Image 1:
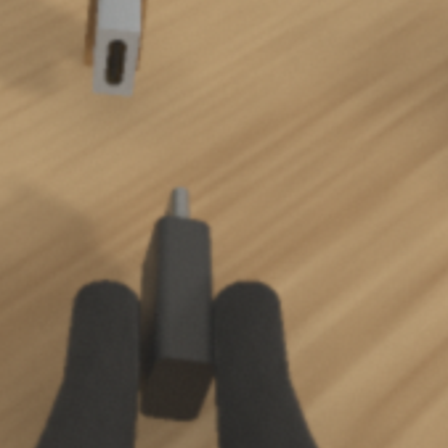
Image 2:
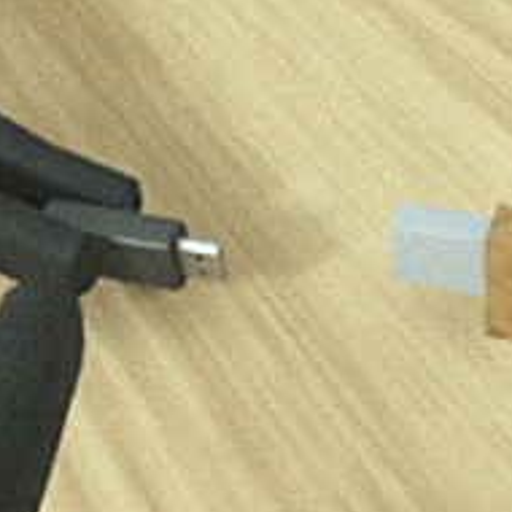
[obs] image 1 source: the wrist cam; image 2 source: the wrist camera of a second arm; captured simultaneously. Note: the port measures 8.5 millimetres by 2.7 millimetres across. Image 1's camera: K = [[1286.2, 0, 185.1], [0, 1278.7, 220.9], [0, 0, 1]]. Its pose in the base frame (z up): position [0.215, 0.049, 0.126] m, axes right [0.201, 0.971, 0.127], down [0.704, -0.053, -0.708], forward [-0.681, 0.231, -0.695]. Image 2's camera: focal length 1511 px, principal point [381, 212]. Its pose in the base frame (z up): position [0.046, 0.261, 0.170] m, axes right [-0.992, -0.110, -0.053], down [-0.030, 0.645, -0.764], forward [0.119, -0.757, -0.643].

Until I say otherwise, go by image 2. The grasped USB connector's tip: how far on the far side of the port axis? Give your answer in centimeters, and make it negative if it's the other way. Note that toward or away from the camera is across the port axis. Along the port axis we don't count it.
-0.44
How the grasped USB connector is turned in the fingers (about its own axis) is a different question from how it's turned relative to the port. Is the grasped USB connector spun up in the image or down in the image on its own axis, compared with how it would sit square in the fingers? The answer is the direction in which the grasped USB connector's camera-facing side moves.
down
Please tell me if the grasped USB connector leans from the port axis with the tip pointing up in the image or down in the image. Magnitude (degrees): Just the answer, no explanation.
0°
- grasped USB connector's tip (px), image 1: [175, 208]
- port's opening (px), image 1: [115, 62]
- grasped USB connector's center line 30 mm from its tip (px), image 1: [177, 389]
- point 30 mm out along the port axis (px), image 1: [109, 207]
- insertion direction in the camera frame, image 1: [-0.01, -0.70, 0.71]
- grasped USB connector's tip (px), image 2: [223, 263]
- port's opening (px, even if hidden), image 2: [396, 241]
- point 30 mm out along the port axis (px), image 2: [220, 212]
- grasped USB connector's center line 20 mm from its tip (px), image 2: [109, 243]
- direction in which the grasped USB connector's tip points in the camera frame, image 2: [0.95, 0.15, -0.26]
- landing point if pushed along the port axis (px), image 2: [380, 290]
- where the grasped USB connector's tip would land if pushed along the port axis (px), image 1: [173, 83]
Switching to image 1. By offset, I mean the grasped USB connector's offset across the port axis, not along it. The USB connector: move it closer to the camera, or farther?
Closer
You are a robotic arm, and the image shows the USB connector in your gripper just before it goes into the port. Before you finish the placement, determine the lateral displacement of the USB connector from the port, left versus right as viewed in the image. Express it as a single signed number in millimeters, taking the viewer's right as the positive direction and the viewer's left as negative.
+8.5 mm
